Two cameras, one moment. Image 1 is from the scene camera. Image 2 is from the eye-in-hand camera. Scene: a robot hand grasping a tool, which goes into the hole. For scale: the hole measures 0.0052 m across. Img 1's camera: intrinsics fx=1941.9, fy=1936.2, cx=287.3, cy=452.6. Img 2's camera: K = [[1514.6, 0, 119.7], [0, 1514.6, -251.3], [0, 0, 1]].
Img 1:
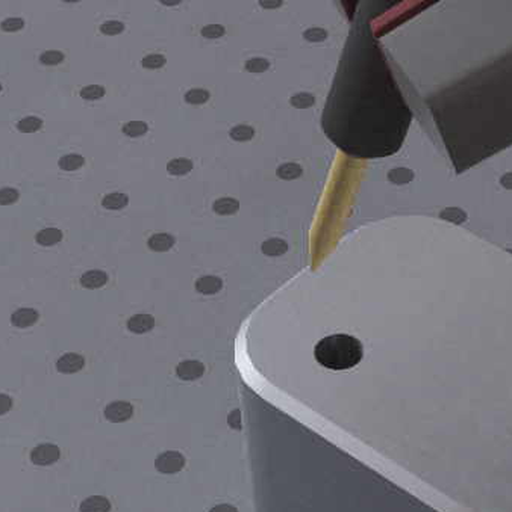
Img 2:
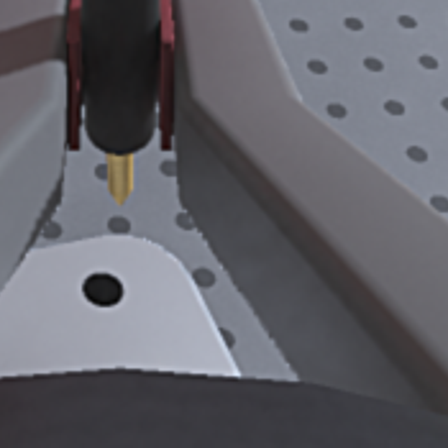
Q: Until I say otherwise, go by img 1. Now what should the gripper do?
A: Tilt the tool's rear end 17° left, pivoting on its tip. Move the tool 2 mm right. Then guide it straight in.
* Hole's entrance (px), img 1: [338, 351]
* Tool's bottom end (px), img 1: [312, 270]
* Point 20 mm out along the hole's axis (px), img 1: [331, 207]
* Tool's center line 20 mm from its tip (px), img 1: [366, 117]
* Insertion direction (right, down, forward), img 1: [0.05, 0.65, 0.75]
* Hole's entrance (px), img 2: [103, 289]
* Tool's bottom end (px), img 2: [120, 204]
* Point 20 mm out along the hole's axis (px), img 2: [126, 174]
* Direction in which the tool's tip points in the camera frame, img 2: [0.00, 0.70, 0.72]
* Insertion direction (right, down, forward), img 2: [-0.14, 0.85, 0.51]
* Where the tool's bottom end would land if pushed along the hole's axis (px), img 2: [106, 274]
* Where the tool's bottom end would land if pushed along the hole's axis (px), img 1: [317, 357]
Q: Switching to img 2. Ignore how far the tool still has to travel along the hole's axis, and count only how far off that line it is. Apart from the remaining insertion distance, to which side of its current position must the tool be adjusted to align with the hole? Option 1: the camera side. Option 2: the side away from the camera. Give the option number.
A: 1
